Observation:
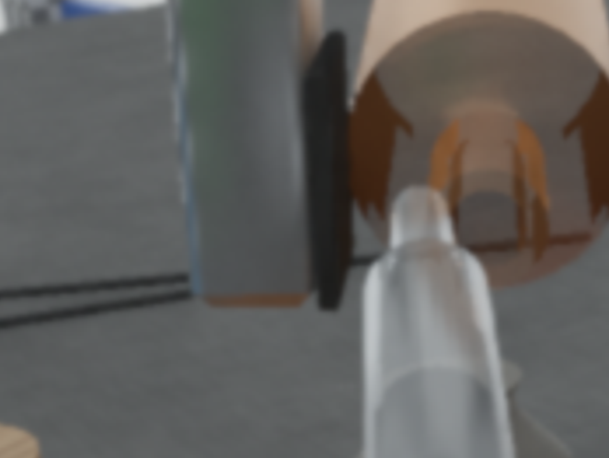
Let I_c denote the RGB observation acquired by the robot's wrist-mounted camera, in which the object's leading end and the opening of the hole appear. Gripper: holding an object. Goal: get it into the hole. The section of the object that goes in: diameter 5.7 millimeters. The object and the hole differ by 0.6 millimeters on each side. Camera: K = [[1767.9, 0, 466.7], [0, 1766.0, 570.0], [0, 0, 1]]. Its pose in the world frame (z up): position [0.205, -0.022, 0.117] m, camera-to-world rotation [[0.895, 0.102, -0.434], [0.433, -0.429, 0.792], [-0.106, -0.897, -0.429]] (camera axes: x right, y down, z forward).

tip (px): (419, 212)
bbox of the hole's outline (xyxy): [447, 190, 527, 266]
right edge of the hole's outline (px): (527, 231)
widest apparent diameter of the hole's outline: 81 px
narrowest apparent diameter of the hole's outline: 76 px
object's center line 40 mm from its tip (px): (437, 428)
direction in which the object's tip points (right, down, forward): [-0.05, -0.53, 0.85]
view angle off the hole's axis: 21°
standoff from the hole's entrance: 0 mm
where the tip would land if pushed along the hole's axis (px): (420, 210)
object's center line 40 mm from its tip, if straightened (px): (398, 429)

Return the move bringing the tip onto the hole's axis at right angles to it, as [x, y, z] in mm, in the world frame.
[4.9, 2.5, -2.2]

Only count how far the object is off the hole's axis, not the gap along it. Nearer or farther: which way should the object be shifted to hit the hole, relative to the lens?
Farther

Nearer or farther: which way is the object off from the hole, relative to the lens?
Nearer

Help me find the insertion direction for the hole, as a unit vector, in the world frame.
[-0.41, 0.90, 0.11]

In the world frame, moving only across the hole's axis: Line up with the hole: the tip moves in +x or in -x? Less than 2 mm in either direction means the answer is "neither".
+x

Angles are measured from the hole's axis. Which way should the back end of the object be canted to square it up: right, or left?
It should be canted left.

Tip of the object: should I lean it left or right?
Right.

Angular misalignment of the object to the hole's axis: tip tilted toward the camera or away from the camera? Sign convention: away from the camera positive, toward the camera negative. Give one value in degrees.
0

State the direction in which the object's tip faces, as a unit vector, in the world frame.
[-0.47, 0.88, 0.11]
